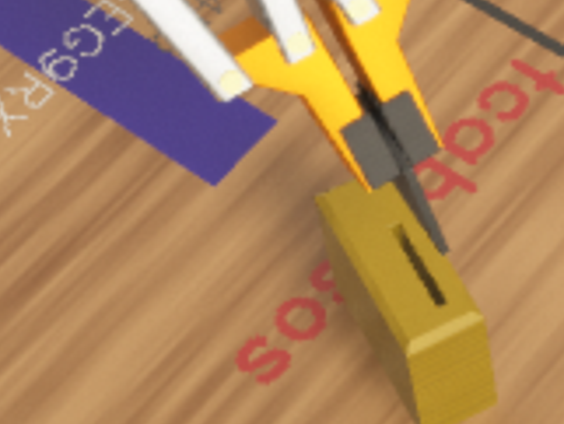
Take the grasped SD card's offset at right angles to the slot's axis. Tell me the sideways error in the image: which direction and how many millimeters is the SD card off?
Right, 2.4 mm

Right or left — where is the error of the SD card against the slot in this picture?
Right

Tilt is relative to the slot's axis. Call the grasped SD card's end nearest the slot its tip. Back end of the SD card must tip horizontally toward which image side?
Right

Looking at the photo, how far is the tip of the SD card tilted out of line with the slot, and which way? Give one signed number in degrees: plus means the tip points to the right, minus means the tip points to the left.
8°

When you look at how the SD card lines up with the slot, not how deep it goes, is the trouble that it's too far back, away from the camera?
No

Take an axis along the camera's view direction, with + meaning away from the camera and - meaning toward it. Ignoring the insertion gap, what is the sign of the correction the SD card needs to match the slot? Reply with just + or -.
+

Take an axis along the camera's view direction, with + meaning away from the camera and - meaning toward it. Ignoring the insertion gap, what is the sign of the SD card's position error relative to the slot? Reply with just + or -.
-
